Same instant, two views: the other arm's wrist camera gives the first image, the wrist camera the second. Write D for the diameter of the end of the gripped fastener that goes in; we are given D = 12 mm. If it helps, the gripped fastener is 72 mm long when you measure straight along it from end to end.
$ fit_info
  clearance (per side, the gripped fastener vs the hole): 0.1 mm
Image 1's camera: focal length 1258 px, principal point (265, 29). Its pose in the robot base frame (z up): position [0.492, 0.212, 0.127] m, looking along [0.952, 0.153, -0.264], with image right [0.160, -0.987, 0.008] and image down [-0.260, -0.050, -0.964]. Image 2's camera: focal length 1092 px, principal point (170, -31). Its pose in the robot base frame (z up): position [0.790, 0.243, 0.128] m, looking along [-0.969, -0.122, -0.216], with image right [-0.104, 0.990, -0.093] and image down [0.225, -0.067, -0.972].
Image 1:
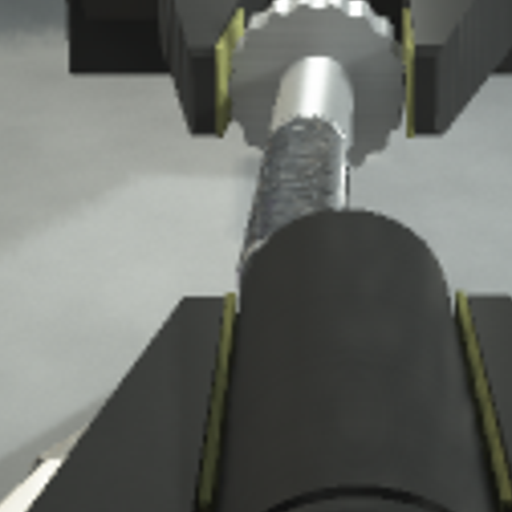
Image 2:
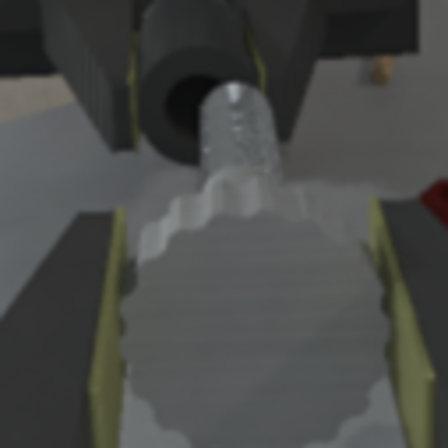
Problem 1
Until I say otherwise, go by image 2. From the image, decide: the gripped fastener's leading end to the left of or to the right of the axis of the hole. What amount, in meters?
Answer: 0.0059 m right

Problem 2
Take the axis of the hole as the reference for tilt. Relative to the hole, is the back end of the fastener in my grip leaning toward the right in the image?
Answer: No
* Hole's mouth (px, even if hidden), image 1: (344, 303)
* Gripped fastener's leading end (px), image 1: (289, 284)
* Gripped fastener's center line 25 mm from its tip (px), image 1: (302, 190)
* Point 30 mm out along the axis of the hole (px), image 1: (339, 187)
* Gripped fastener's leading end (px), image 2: (236, 115)
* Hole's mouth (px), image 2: (199, 107)
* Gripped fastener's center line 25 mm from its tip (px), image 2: (240, 171)
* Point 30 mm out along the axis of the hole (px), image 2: (208, 171)
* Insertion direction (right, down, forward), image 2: [-0.02, -0.19, 0.98]
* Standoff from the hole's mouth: 0.0049 m
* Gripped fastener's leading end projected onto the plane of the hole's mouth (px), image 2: (233, 106)
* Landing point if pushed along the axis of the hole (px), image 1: (288, 306)
